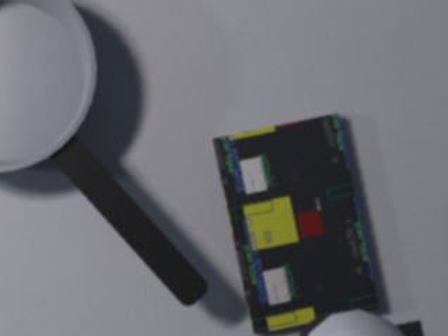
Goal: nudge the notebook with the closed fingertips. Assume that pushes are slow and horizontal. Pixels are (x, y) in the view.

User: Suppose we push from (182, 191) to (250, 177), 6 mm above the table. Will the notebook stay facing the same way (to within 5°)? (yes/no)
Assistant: no
